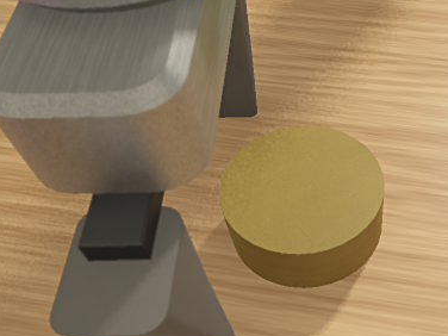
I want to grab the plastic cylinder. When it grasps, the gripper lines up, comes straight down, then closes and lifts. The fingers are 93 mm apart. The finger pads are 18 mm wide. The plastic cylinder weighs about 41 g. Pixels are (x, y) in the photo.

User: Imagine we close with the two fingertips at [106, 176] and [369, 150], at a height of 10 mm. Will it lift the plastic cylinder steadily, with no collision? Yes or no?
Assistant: No
